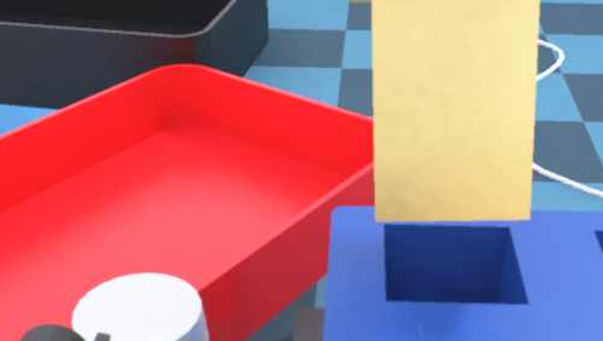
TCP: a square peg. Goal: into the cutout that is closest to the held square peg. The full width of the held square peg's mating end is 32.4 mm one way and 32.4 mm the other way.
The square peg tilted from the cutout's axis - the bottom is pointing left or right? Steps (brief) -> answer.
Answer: Bottom at (447, 204)
30 mm back along its center line: (449, 69)
If it were straight, that would be at (460, 80)
The difference has a component of 13.3 px left
At about 4.73 px/mm, that's 13.3 / 4.73 = 2.8 mm
Its top leans asin(2.8 / 30) = 5° that way, so its bottom points right
Final answer: right

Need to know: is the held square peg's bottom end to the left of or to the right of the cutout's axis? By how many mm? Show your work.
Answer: Bottom at (447, 204), cutout at (451, 261)
Gap along the axis ≈ 17.7 mm
Pushed straight in, it lands at (440, 267)
Its miss has a component of 10.0 px left
Scale that way ≈ 4.13 px/mm
Offset = 10.0 / 4.13 = 2.4 mm
Final answer: left, 2.4 mm

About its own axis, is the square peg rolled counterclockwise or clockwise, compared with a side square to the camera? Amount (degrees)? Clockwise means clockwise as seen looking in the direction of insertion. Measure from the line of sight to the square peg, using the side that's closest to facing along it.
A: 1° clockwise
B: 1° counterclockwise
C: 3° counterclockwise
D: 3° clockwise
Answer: C

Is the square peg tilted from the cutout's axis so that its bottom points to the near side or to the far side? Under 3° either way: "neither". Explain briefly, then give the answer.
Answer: If it were straight, the square peg would be seen about 59° from end-on
It's seen about 78° from end-on
Its top leans 78 - 59 = 19° to the far side, so its bottom points to the near side
Final answer: near side

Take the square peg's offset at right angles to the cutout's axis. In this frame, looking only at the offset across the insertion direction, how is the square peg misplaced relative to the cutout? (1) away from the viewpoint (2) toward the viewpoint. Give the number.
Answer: 2
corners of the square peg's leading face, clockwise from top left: (378, 192), (509, 190), (529, 219), (375, 221)
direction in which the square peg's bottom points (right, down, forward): [0.03, 0.95, 0.31]
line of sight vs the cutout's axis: 55°
